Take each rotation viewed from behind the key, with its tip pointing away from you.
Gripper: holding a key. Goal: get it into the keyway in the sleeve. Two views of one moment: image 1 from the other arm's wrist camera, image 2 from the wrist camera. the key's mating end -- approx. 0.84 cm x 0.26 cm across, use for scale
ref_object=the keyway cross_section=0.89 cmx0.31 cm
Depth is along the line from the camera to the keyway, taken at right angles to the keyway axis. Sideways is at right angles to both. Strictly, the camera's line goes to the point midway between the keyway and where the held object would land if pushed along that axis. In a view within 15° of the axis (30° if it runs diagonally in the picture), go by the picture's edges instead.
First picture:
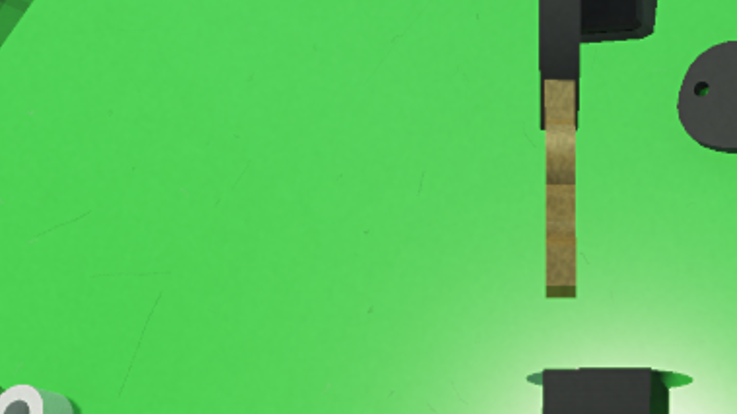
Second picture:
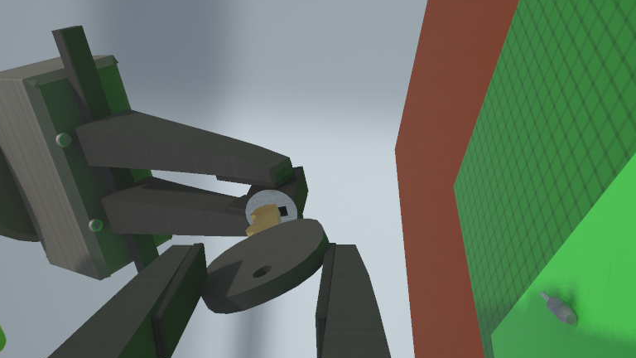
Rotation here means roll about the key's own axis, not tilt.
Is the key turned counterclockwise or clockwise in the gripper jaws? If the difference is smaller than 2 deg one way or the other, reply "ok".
Counterclockwise
